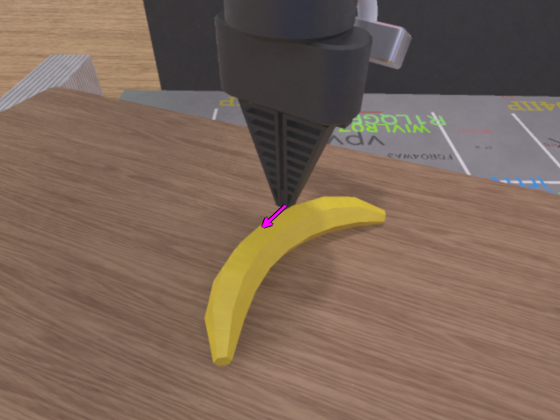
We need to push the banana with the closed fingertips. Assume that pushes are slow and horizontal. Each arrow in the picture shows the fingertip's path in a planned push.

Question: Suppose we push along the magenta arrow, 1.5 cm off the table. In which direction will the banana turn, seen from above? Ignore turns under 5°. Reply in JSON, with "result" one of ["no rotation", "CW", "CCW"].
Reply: {"result": "no rotation"}
